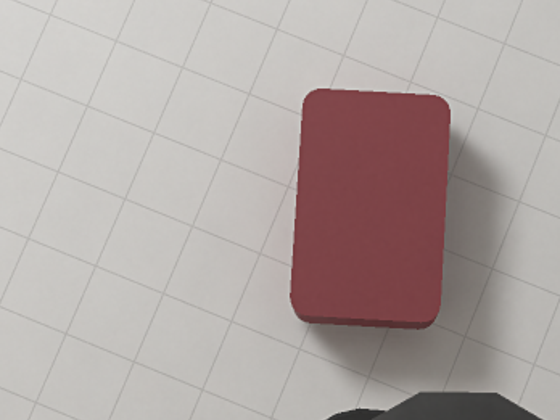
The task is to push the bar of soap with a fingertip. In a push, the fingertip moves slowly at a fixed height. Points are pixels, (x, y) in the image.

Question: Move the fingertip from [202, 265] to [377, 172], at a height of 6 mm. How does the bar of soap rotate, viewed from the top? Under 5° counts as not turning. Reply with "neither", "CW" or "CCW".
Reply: CW
